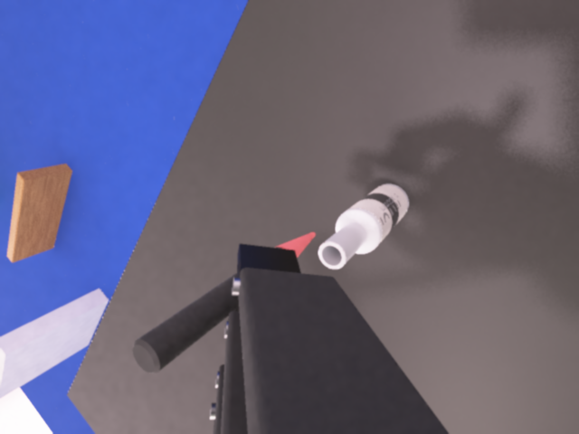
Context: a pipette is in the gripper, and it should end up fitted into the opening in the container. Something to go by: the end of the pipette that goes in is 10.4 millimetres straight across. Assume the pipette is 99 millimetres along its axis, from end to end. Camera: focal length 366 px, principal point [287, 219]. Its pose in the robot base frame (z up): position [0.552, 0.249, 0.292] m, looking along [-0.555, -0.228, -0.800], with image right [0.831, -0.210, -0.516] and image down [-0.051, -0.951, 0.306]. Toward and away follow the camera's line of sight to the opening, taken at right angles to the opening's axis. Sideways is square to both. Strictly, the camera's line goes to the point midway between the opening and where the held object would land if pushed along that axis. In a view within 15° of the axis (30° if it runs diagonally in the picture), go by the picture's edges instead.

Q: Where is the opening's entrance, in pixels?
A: [331, 255]
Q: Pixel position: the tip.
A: [313, 234]
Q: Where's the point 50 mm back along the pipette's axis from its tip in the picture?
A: [252, 278]
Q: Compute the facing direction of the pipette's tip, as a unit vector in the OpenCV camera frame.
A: [0.52, -0.30, 0.80]
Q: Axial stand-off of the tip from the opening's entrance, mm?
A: 4.7 mm
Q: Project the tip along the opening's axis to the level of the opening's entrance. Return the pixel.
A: [317, 230]
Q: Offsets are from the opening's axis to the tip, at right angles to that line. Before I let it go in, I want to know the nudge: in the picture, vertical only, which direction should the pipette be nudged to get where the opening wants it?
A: Down
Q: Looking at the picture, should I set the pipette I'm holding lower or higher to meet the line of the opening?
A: lower
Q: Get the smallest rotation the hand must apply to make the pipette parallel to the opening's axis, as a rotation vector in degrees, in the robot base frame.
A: [0, 0, 0]
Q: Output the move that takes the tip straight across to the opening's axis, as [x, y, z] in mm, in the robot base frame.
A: [4.9, -13.2, 0.0]
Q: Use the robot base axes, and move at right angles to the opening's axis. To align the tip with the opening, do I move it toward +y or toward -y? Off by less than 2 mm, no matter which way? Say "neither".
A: -y
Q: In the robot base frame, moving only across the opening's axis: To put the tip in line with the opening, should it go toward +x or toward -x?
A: +x
